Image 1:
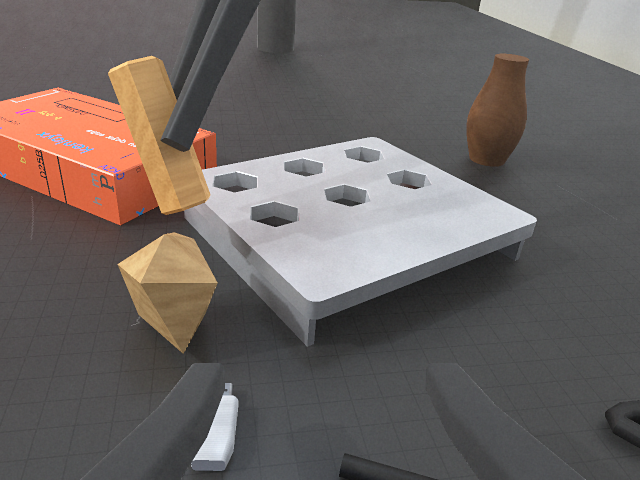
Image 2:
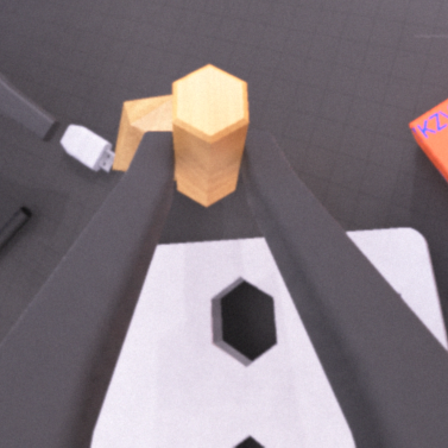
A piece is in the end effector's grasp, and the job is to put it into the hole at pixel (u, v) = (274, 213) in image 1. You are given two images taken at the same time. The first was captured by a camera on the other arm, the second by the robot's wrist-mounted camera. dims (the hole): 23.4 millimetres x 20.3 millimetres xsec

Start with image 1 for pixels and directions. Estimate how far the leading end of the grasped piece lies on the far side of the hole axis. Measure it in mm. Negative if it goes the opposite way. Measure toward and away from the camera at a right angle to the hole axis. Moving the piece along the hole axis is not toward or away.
-21.7
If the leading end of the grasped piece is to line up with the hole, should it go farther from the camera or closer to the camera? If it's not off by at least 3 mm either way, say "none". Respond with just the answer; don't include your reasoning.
farther
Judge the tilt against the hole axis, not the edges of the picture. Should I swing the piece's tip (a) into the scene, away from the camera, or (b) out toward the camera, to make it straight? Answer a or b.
a
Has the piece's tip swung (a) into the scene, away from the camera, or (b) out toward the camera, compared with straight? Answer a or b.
b
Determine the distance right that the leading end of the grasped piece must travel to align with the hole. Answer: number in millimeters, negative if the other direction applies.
34.5
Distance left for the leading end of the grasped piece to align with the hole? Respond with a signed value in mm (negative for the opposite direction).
-34.5
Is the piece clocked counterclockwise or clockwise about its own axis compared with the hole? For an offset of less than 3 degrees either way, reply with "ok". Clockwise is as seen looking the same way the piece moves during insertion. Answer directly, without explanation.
ok
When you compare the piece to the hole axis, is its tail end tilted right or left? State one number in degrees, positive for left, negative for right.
18.4
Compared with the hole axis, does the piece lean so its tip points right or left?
right
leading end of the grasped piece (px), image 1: (187, 206)
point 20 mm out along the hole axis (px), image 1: (276, 170)
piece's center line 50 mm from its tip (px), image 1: (138, 73)
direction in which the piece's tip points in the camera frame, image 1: [0.30, 0.93, 0.24]
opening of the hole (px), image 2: (242, 320)
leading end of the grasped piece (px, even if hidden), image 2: (206, 175)
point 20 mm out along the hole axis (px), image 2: (215, 325)
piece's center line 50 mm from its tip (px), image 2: (209, 106)
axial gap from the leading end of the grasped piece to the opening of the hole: 14.5 mm
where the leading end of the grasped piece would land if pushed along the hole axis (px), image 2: (224, 181)
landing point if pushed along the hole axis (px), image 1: (189, 240)
